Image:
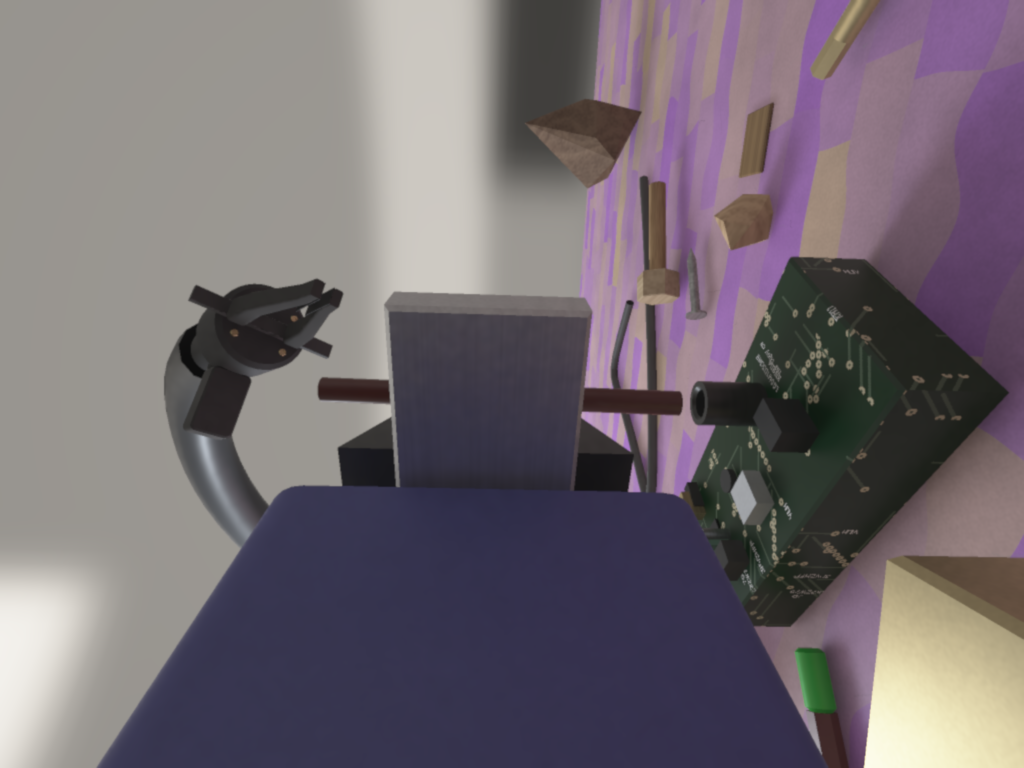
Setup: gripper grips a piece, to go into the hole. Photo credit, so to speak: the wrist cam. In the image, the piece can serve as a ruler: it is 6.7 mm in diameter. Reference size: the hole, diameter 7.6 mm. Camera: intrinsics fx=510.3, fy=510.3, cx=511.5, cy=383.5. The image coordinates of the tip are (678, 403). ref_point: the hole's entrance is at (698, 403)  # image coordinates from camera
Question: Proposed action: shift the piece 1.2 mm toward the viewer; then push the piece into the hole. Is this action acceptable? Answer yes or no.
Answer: No. That move goes the wrong way. Swing the piece's tail end 2° toward the viewer, pivoting on its tip. Shift the piece 1.2 mm away from the viewer. Then push it straight in.

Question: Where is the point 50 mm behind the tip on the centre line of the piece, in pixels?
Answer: (493, 396)

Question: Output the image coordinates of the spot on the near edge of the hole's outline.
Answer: (703, 403)

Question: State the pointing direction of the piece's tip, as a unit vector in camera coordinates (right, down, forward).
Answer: [1.00, 0.04, -0.01]

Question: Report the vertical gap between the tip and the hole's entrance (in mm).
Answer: 5.7 mm

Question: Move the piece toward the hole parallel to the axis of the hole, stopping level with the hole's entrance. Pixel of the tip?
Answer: (700, 403)

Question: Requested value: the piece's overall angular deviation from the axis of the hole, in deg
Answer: 2°
